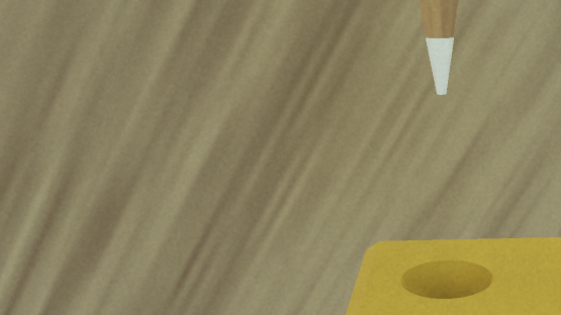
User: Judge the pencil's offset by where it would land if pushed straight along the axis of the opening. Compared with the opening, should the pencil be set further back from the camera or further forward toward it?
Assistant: Further forward
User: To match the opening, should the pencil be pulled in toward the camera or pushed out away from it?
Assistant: Pulled in
